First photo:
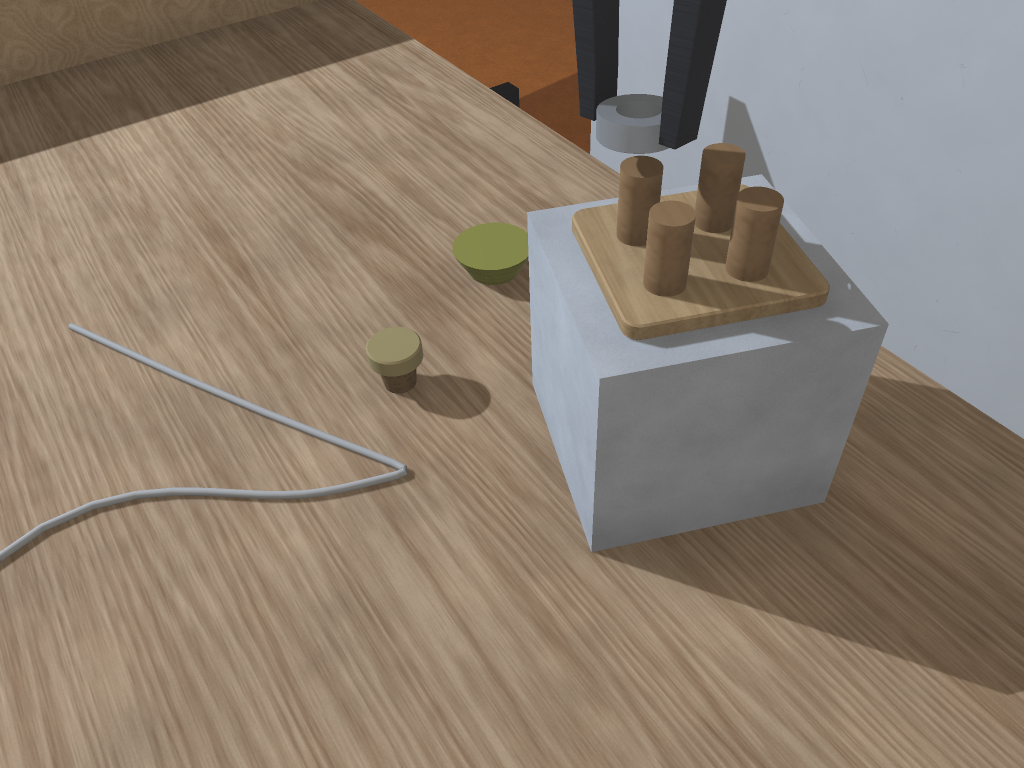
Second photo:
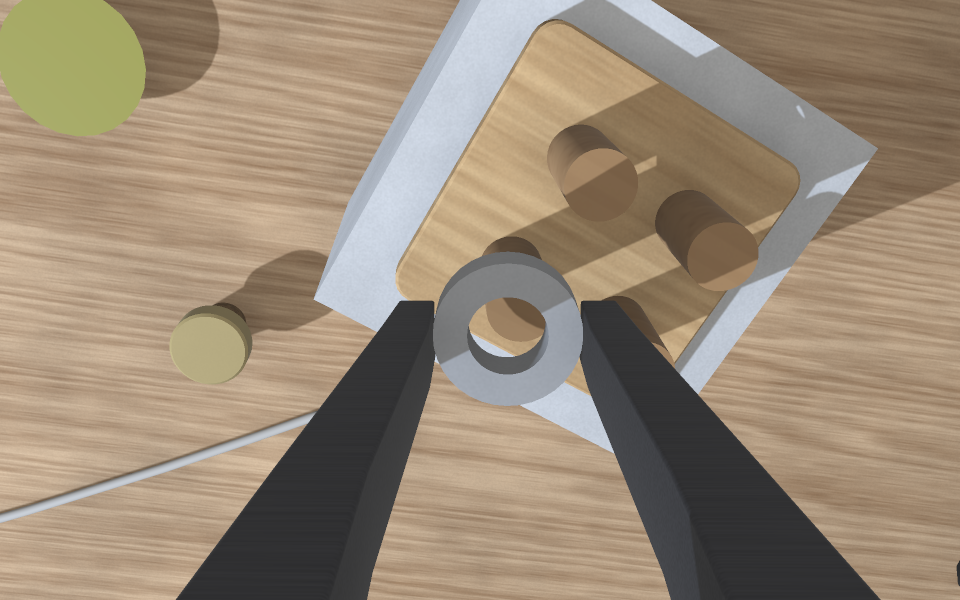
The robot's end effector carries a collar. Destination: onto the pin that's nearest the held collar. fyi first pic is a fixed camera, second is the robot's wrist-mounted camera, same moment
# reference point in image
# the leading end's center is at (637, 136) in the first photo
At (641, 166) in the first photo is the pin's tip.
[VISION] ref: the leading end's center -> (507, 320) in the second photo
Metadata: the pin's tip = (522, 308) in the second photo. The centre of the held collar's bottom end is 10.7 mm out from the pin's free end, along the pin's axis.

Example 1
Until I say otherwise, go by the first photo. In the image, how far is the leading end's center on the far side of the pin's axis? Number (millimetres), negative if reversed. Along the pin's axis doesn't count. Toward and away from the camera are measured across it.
4
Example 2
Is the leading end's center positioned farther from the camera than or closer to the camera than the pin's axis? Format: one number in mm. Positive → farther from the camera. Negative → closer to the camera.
4
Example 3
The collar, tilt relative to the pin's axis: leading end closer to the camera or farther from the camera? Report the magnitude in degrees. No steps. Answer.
5° closer
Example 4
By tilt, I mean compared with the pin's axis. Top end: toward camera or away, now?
away
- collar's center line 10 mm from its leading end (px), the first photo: (638, 111)
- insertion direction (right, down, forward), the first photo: [0.04, 0.71, 0.71]
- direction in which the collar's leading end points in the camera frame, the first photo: [0.04, 0.77, 0.64]
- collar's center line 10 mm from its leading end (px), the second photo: (507, 335)
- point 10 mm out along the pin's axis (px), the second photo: (526, 324)
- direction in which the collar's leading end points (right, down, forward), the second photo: [0.01, -0.29, 0.96]
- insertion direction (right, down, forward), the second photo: [-0.05, -0.35, 0.94]
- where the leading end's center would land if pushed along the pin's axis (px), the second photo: (503, 304)
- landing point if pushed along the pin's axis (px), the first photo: (635, 161)
